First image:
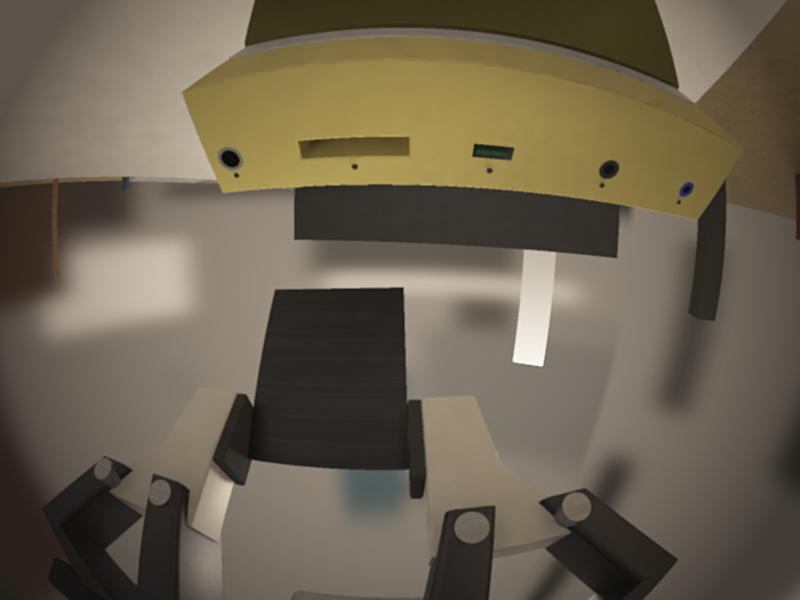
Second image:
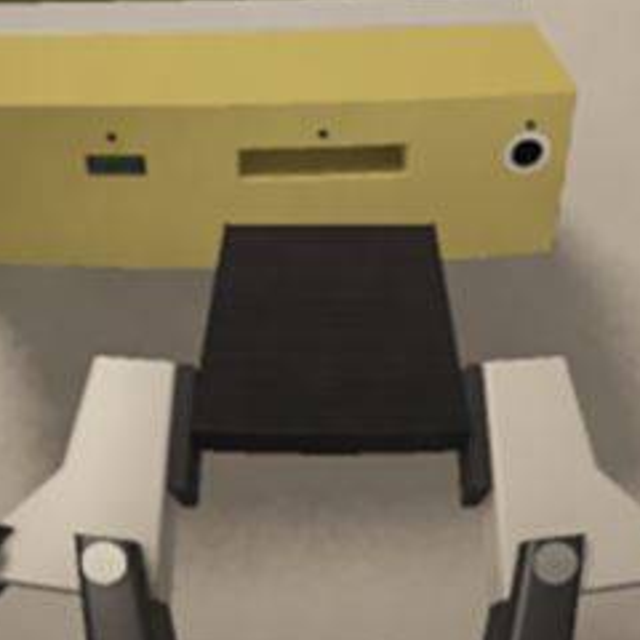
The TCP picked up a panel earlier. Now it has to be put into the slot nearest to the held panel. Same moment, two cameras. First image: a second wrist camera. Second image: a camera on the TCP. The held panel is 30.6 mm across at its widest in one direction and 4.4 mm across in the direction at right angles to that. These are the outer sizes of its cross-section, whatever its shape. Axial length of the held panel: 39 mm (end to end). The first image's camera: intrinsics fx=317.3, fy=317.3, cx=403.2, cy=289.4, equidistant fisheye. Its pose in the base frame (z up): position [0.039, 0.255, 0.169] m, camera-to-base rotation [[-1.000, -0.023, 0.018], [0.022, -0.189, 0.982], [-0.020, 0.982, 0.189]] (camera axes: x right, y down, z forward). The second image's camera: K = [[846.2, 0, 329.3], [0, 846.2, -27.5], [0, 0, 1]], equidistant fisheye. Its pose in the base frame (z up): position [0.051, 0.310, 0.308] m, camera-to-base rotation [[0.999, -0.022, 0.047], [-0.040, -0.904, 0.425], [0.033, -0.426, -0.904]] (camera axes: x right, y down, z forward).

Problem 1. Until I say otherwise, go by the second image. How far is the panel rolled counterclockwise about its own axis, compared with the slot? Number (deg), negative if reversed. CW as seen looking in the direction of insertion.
0
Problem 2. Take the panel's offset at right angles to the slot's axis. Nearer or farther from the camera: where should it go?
farther
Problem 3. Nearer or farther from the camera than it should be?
nearer
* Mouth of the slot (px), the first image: (352, 147)
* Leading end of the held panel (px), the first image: (338, 292)
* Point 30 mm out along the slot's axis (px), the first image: (333, 216)
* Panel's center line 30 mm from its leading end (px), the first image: (328, 422)
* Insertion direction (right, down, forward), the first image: [0.03, -0.83, 0.56]
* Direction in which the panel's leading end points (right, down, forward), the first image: [-0.02, -0.83, 0.56]
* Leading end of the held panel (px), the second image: (329, 235)
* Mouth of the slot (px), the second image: (323, 162)
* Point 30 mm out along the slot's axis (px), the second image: (331, 259)
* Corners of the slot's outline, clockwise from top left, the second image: (237, 150), (407, 145), (406, 173), (239, 179)
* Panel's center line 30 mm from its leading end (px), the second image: (329, 386)
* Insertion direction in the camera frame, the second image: [-0.05, -0.34, 0.94]
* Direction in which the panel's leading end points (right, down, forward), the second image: [0.00, -0.34, 0.94]
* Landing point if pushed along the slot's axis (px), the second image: (318, 101)
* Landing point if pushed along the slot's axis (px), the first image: (359, 184)
